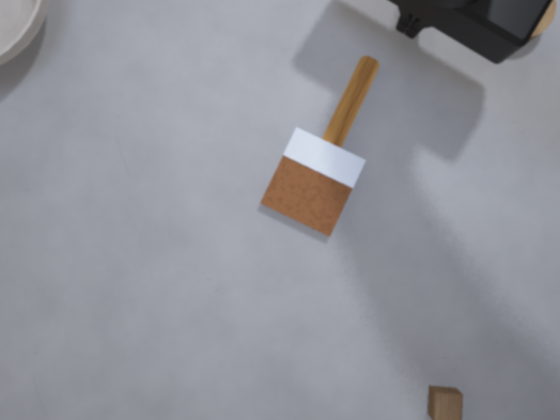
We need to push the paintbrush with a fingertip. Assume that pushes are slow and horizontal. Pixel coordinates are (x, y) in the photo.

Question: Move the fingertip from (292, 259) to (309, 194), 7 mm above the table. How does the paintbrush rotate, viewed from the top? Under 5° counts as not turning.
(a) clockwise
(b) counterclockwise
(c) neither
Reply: c
